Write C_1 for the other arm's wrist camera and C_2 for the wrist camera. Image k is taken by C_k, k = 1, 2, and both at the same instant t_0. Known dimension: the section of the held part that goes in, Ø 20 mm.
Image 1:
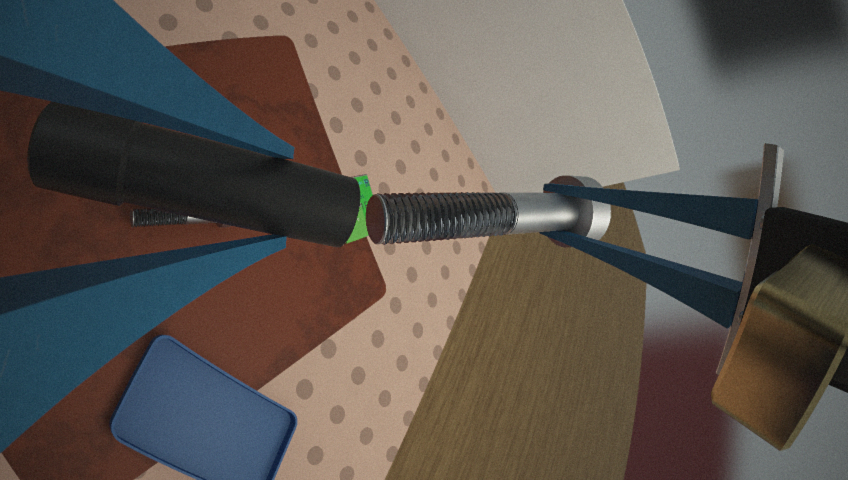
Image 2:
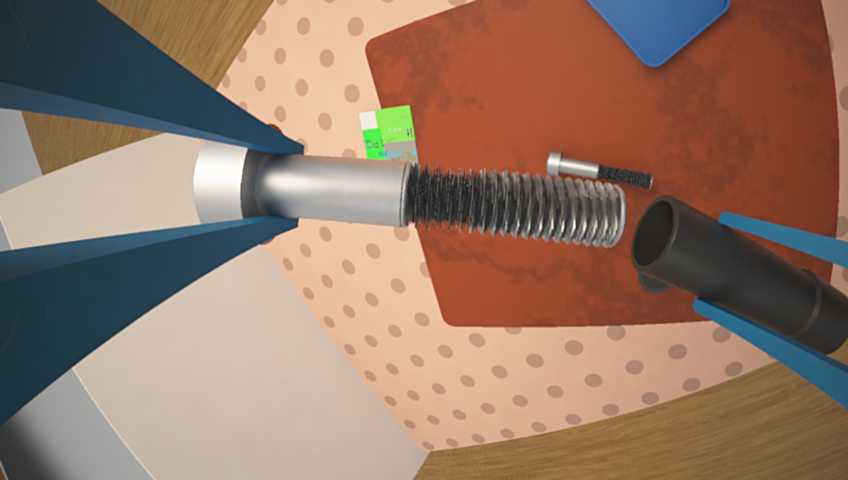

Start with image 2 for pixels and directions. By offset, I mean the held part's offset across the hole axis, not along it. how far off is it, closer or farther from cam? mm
farther, 3.3 mm
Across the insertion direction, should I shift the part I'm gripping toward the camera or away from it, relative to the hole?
I should shift it toward the camera.
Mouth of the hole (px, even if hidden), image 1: [345, 212]
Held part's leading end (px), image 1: [374, 219]
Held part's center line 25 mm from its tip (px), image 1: [431, 216]
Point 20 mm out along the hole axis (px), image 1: [393, 224]
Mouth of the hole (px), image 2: [652, 232]
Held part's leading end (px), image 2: [614, 216]
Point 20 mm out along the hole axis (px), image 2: [599, 209]
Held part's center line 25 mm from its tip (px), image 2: [536, 207]
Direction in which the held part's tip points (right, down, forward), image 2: [0.99, 0.09, -0.05]
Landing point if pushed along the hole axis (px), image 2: [648, 231]
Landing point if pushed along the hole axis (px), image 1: [342, 211]
